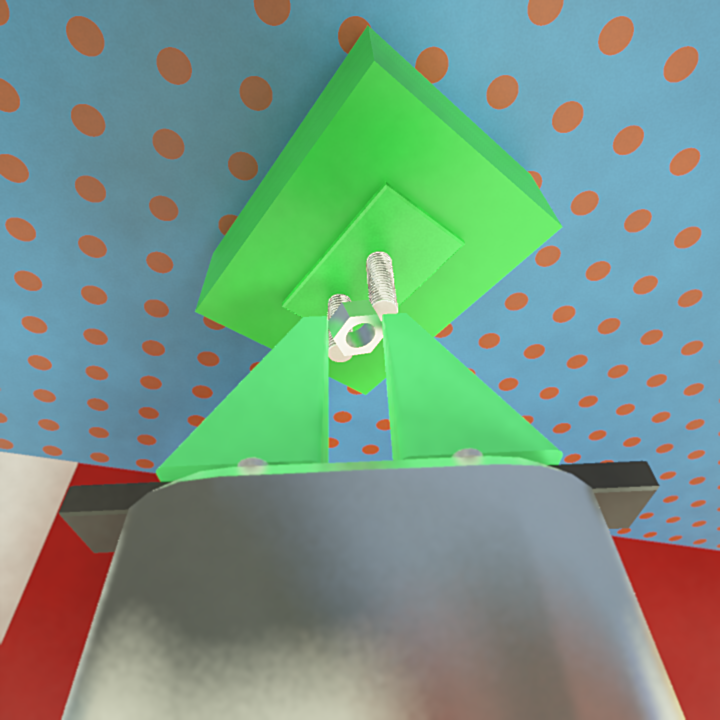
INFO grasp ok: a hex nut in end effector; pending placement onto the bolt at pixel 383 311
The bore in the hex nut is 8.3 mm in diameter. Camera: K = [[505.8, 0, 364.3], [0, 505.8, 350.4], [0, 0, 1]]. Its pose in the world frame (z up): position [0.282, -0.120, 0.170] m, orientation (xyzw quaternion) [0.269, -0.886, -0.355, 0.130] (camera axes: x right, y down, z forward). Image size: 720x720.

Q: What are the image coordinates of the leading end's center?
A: (352, 319)
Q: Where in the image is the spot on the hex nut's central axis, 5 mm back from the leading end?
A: (358, 331)
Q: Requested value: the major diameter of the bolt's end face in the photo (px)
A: 28 px
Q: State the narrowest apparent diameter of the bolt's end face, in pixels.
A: 21 px
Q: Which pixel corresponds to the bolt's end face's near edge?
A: (383, 300)
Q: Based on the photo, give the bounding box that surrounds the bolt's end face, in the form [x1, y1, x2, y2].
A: [370, 300, 397, 321]
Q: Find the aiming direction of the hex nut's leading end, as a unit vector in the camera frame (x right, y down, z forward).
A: [-0.34, -0.64, 0.69]
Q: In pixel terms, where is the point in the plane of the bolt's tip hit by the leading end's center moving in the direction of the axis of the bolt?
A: (351, 309)
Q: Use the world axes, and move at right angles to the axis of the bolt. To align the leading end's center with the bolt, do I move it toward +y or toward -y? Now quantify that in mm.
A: -y, 4 mm
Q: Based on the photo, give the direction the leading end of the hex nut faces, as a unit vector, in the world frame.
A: [0.24, 0.19, -0.95]
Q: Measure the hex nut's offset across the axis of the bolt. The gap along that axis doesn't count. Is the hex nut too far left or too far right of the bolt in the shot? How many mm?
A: Left, 9 mm
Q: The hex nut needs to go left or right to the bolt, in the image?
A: Right
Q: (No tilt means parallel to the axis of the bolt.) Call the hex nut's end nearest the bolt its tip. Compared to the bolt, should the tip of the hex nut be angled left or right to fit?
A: Right.
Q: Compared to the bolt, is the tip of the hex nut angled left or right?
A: Left.
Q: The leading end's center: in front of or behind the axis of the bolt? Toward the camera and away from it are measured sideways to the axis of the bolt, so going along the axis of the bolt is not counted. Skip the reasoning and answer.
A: In front
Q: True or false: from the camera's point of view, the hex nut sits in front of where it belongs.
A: True
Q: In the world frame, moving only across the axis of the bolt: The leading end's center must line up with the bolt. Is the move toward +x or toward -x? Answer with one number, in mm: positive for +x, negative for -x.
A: -8
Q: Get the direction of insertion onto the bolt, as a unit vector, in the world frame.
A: [0.00, 0.00, -1.00]
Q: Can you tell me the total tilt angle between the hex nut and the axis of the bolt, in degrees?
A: 18°
